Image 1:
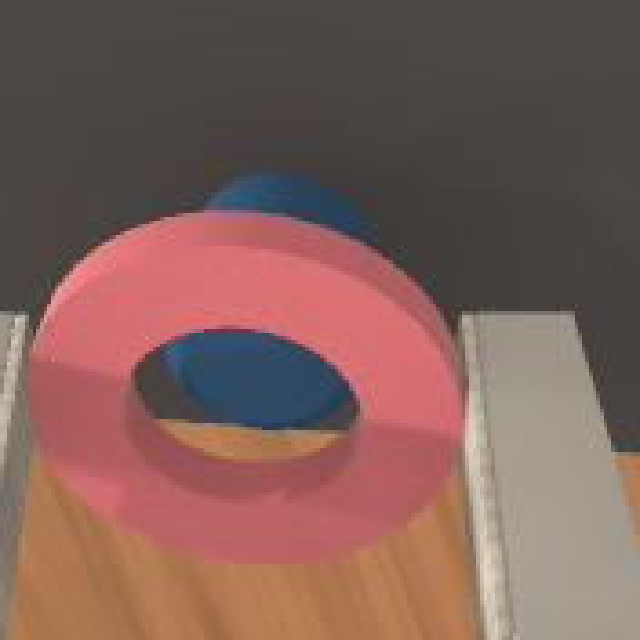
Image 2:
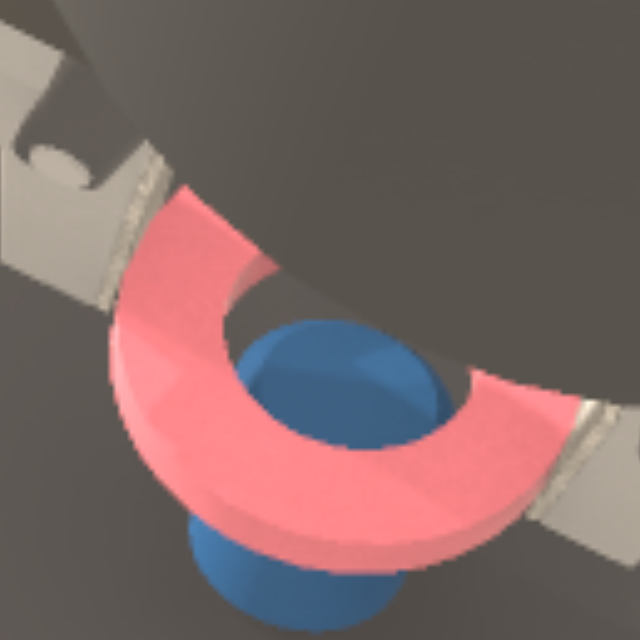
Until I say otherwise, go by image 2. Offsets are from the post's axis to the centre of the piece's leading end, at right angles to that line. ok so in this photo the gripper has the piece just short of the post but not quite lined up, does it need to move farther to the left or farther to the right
farther to the right
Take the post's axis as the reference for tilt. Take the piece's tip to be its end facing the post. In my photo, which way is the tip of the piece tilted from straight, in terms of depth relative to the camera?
Away from the camera
